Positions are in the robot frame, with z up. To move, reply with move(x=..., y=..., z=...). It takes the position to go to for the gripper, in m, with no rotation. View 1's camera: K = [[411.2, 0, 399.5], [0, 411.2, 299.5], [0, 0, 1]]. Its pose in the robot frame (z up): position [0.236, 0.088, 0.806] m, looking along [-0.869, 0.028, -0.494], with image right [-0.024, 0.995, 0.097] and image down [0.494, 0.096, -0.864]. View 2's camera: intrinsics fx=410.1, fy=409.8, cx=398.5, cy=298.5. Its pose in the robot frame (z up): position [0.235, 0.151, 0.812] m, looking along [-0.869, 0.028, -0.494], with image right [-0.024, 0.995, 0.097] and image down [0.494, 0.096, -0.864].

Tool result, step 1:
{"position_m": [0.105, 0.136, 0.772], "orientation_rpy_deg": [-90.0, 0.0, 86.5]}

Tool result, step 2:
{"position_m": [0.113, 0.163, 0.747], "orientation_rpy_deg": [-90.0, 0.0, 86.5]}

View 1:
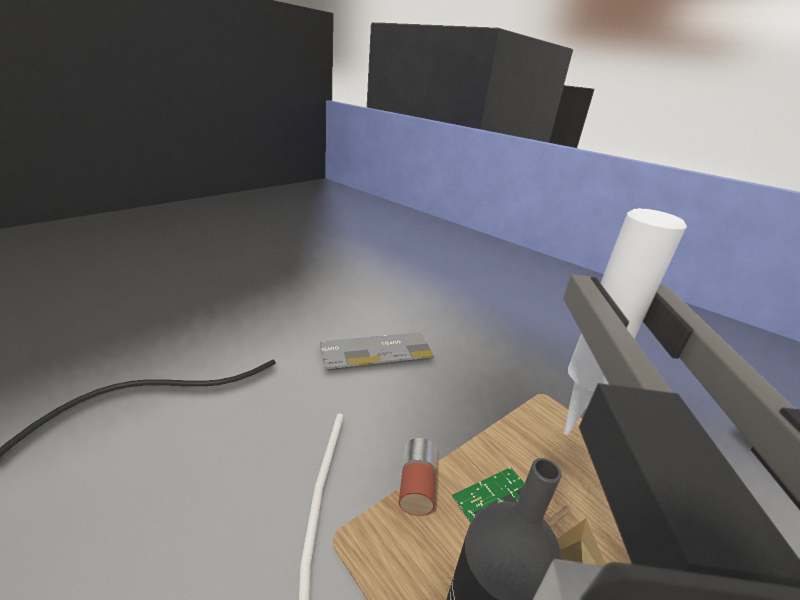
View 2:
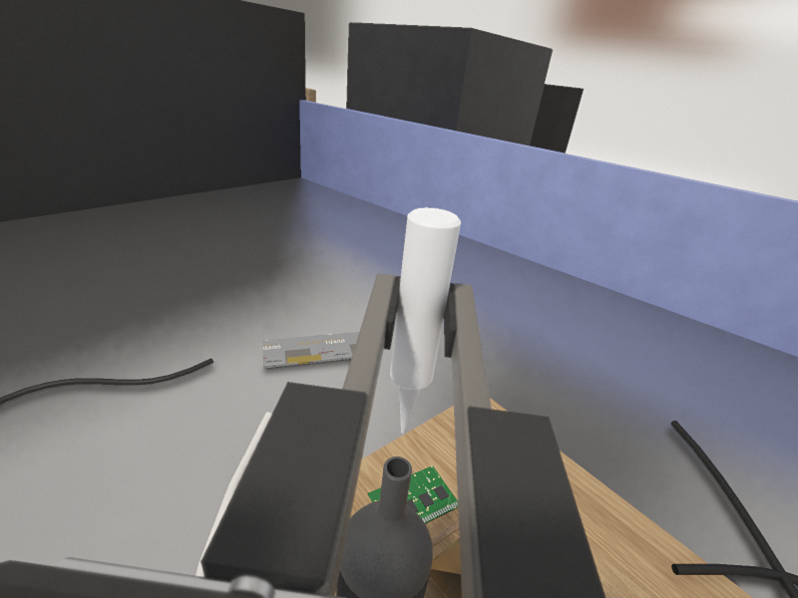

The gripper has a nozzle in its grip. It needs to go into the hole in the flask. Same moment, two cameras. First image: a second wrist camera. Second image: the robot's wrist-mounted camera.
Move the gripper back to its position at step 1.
move(x=0.105, y=0.136, z=0.772)
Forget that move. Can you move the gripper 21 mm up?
move(x=0.113, y=0.163, z=0.768)
